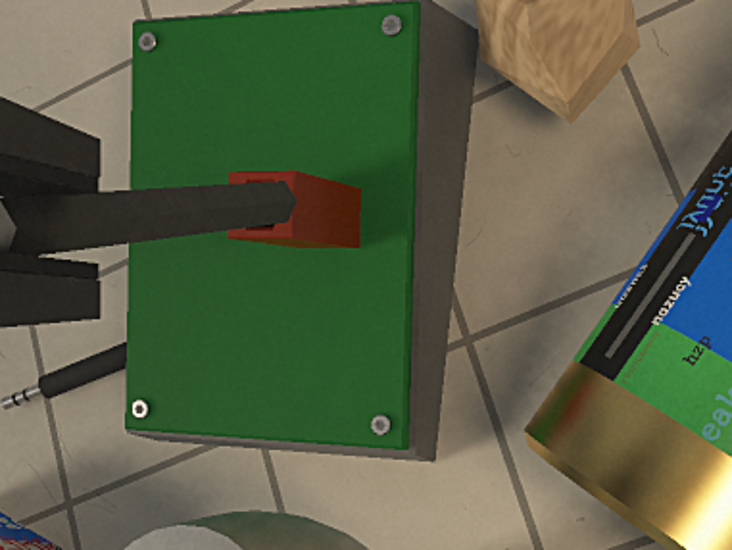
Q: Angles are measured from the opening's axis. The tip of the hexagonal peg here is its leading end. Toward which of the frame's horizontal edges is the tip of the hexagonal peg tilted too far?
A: Toward the top edge

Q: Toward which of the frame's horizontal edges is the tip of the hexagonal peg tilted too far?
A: Toward the top edge

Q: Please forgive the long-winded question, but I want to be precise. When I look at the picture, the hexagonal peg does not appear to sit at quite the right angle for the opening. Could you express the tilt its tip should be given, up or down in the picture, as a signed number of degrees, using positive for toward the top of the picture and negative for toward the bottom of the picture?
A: -7.8°

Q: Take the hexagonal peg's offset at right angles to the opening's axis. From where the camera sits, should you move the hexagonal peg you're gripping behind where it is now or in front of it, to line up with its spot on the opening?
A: Behind

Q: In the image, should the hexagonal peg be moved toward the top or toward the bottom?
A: Bottom
